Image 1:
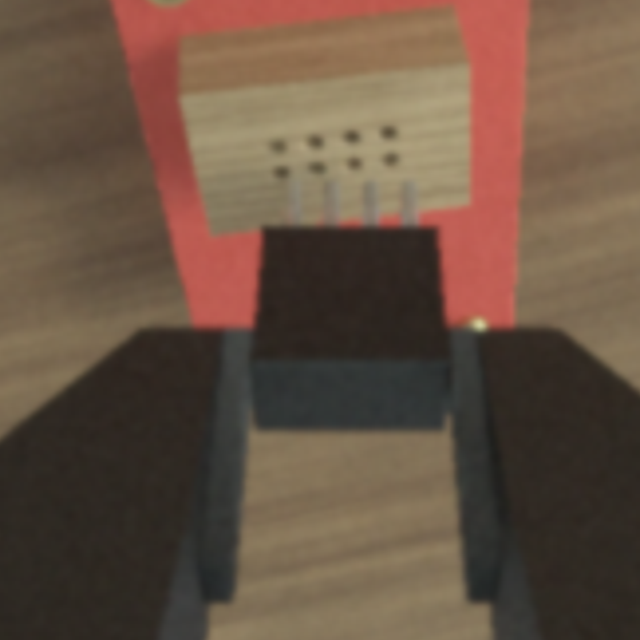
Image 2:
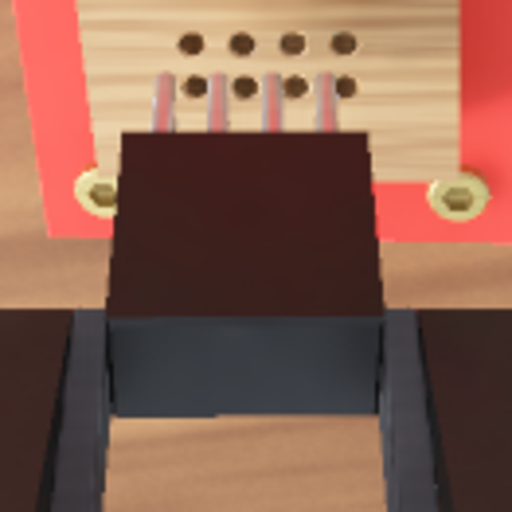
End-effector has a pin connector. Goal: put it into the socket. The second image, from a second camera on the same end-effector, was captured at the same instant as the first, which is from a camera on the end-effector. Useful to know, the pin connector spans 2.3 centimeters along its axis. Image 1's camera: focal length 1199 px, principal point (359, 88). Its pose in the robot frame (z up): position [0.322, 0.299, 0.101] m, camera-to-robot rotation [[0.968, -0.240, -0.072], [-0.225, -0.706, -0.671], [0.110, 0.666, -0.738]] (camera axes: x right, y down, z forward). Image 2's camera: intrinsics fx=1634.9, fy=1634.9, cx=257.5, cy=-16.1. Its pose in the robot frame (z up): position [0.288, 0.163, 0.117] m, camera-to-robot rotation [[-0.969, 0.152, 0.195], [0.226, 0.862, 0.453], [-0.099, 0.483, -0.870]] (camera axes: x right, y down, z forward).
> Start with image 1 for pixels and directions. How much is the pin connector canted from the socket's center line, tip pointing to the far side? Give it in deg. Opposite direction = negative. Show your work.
If it were straight, the pin connector would be seen about 48° from end-on
It's seen about 41° from end-on
Its tail end leans 48 - 41 = 7° to the near side, so its tip points to the far side
So: 7
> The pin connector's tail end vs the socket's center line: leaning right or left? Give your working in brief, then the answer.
Tip at (350, 199)
20 mm back along its center line: (350, 367)
If it were straight, that would be at (376, 384)
The difference has a component of 23.9 px left
At about 12.69 px/mm, that's 23.9 / 12.69 = 1.9 mm
Its tail end leans asin(1.9 / 20) = 5° that way, so its tip points right
So: Left
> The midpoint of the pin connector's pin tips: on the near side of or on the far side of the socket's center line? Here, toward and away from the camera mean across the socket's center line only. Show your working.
Image 1: tip at (350, 199), socket at (333, 154)
Image 2: tip at (245, 100), socket at (269, 67)
Let g be the gap along the axis, d the offset away from image 1's camera, and s the offset to the right in image 1
s ≈ 1.0 mm
In image 1 it looks 4.3 mm out along the axis: 0.71 g + 0.7 d = 4.3
In image 2 it looks 2.4 mm out along the axis: 0.53 g - 0.82 d + 0.19 s = 2.4
Solving: g = 5.3 mm, d = 0.7 mm
So: Far side
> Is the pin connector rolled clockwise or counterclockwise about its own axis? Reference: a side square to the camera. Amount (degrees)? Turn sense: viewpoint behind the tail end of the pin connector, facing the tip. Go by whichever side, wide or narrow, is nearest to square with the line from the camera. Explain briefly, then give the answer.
Across its tip, its midline runs from (287, 199) to (413, 199)
Square to the camera, that would run from (287, 199) to (413, 199)
So it's rolled about 0°
So: 0°
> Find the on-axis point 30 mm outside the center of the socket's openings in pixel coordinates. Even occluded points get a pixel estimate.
(370, 432)
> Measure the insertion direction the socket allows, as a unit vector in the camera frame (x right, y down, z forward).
[-0.11, -0.67, 0.74]
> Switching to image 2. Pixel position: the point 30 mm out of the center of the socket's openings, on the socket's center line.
(216, 364)
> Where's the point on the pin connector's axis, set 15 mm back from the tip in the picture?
(245, 263)
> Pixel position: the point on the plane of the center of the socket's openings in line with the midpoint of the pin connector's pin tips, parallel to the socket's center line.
(253, 58)
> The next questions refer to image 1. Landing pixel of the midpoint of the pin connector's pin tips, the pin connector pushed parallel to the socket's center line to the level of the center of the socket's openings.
(344, 158)
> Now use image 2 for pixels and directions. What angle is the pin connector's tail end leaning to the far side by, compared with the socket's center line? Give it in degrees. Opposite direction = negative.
6
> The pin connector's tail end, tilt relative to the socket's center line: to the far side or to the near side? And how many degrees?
Far side, 6°
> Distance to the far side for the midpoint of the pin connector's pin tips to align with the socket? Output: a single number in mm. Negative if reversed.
0.5
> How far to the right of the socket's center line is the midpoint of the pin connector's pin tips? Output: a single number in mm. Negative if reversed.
-1.2
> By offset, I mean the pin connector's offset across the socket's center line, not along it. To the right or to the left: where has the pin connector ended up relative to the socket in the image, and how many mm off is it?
To the left, 1.2 mm
